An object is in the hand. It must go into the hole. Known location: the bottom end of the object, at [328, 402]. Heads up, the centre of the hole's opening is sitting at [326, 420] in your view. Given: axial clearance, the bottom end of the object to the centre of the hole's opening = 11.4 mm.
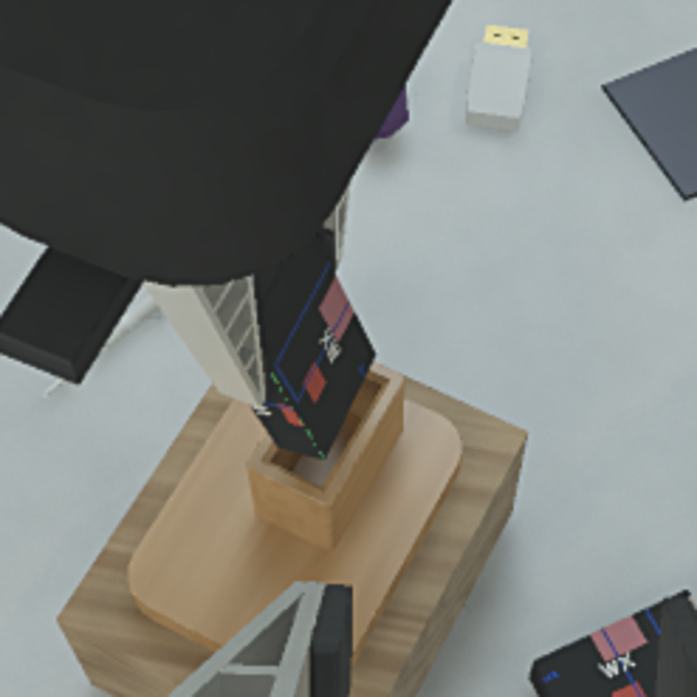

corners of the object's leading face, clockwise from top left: [333, 350], [373, 359], [324, 458], [283, 447]
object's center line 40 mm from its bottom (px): [265, 295]
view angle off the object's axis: 38°
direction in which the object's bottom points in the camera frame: [0.27, 0.52, 0.81]
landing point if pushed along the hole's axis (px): [330, 427]

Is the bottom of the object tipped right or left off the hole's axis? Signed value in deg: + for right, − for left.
16

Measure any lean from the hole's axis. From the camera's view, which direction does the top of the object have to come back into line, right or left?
Right

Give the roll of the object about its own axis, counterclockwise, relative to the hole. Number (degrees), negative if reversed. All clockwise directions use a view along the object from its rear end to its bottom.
3

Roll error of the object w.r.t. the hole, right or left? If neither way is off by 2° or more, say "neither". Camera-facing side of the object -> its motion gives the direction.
right

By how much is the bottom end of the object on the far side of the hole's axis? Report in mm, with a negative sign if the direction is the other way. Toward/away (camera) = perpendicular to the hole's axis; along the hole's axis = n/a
-2

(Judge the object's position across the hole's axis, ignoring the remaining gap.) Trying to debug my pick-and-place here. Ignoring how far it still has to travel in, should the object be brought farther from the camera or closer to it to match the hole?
Farther

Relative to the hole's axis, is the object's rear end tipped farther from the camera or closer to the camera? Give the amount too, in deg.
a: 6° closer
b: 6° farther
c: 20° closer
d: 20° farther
b
